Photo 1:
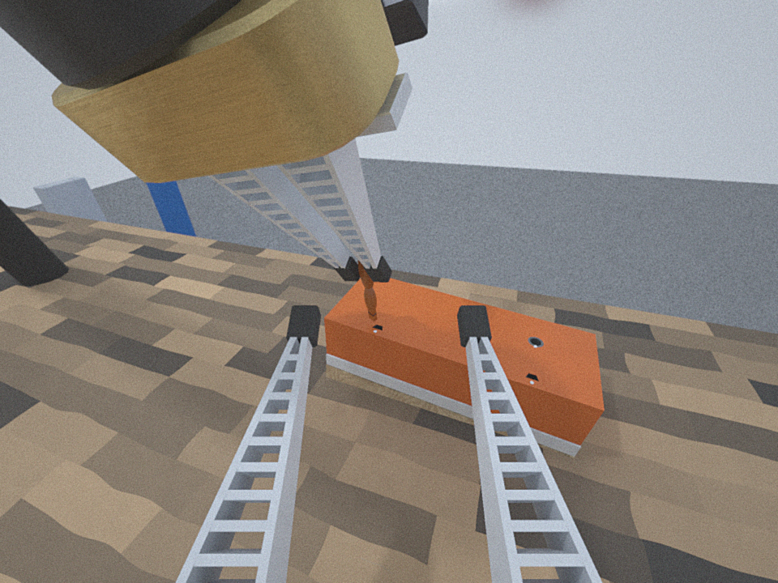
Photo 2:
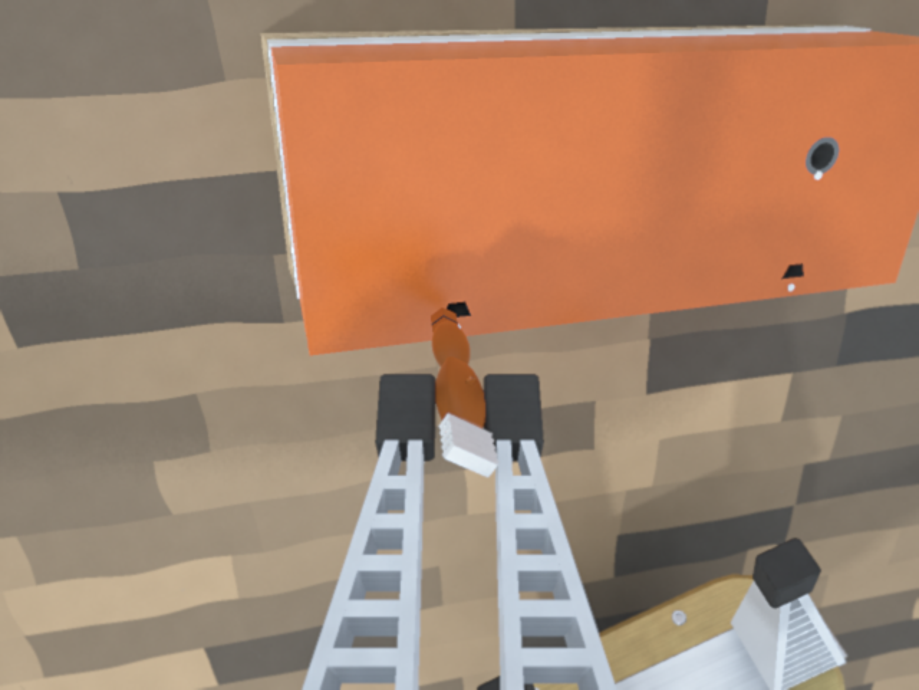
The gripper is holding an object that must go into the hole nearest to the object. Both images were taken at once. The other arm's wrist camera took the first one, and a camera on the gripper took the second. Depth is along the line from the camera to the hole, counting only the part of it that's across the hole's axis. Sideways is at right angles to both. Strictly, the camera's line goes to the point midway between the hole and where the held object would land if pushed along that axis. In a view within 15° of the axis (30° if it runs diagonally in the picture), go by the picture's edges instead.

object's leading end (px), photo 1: [373, 318]
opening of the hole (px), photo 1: [378, 327]
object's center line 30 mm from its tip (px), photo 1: [367, 279]
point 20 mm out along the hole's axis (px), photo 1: [379, 303]
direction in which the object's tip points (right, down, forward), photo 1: [0.10, 0.85, 0.52]
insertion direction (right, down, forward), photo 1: [-0.05, 0.81, 0.58]
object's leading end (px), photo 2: [445, 315]
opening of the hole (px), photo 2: [456, 309]
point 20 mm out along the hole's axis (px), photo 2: [479, 347]
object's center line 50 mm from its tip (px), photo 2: [467, 438]
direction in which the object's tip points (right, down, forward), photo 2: [-0.10, -0.47, 0.88]
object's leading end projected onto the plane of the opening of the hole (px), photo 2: [440, 307]
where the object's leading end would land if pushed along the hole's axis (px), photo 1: [373, 324]
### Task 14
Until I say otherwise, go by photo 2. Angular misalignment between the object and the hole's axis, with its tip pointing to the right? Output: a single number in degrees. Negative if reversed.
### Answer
8.4
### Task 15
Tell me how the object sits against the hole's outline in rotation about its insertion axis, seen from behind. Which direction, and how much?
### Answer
Clockwise, 31.7 degrees
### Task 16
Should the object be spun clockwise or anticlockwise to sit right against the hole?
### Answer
anticlockwise
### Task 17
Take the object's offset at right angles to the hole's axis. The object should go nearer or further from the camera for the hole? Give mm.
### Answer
Further, 3 mm.
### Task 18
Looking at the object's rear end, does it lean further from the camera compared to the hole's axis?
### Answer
no
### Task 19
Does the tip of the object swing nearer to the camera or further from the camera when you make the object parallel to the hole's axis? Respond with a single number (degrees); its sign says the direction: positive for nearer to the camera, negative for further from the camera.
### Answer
4.6
